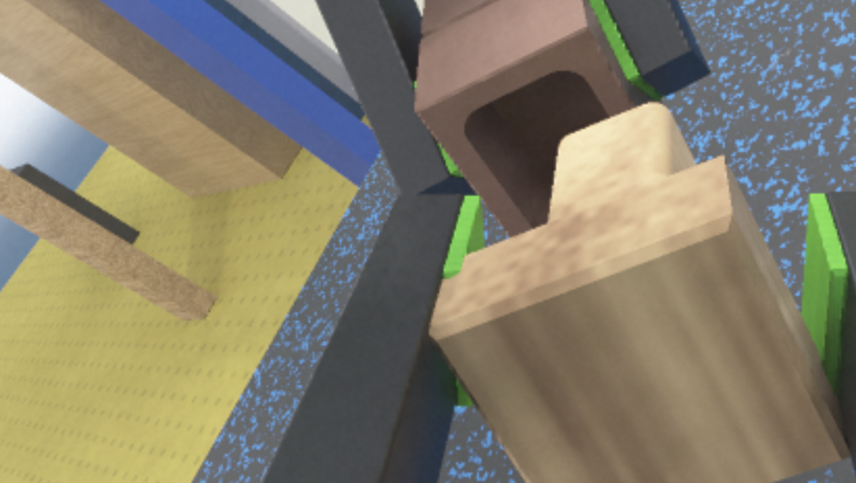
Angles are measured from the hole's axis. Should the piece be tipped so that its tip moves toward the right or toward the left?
Its tip should move toward the left.
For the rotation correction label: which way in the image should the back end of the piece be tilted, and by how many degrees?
Right, 6.9°
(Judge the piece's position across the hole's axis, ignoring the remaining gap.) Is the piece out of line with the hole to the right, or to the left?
right
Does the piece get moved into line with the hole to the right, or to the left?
left
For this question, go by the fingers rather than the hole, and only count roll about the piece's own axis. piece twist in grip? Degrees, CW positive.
-24.0°
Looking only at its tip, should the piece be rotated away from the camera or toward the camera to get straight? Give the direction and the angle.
Toward the camera, 7.9°
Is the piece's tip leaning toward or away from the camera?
It's leaning away from the camera.
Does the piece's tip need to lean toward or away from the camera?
It needs to lean toward the camera.
